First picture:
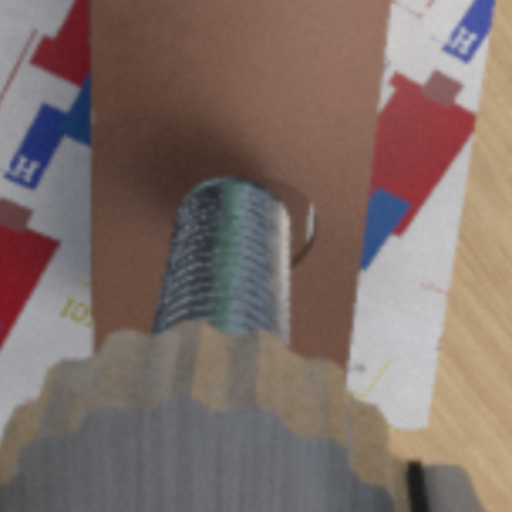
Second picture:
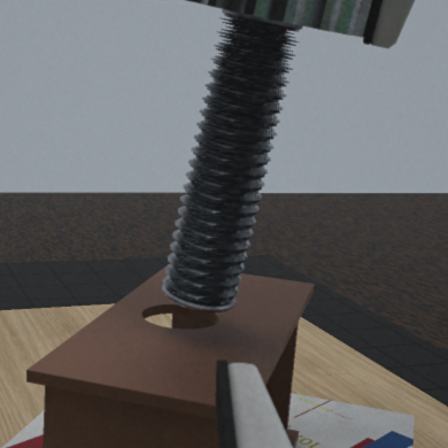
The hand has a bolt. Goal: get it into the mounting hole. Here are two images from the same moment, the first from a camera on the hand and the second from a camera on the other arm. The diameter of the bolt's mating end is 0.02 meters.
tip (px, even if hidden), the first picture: (232, 226)
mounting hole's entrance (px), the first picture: (258, 230)
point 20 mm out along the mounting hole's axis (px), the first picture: (274, 289)
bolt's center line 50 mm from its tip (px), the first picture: (213, 390)
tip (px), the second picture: (197, 297)
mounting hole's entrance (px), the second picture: (180, 316)
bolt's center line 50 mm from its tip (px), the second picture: (241, 108)
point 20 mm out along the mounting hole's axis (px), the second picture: (185, 243)
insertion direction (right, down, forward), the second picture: [-0.06, 0.98, 0.19]
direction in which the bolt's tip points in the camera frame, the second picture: [-0.20, 0.94, 0.28]
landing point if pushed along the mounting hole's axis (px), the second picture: (195, 324)
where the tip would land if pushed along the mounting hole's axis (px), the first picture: (228, 206)
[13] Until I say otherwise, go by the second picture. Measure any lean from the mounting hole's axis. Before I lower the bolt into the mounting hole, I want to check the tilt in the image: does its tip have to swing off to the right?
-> Yes
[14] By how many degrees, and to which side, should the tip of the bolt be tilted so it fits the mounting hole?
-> 8° to the right
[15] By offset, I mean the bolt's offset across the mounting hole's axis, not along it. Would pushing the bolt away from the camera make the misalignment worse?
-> No
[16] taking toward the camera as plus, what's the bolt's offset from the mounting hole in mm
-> +6.3 mm
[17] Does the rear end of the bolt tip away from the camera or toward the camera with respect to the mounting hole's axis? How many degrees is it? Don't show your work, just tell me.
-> toward, 5°
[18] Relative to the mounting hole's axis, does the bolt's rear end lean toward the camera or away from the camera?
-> toward
